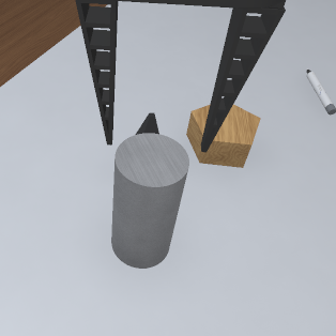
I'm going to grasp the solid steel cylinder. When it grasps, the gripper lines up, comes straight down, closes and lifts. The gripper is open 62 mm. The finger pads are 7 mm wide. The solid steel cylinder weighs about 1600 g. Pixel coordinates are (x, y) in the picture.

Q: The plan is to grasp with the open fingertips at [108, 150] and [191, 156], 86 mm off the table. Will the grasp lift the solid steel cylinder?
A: No
